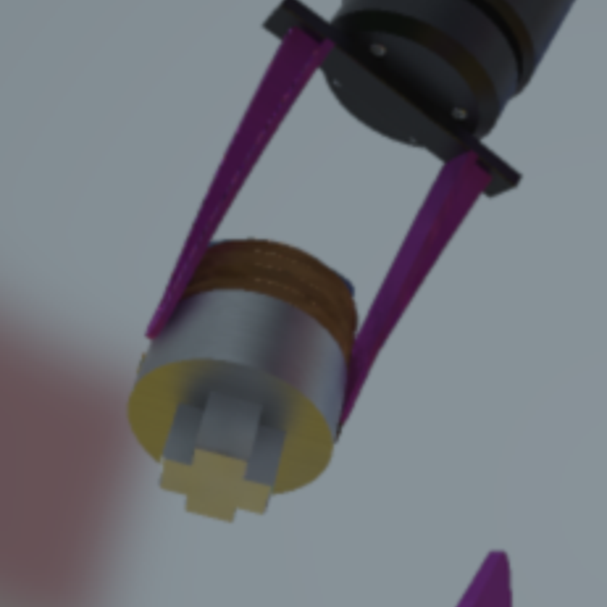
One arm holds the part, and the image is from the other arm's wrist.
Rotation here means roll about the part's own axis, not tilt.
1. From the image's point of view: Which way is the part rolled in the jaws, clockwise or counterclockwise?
Counterclockwise
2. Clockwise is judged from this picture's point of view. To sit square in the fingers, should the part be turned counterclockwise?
No
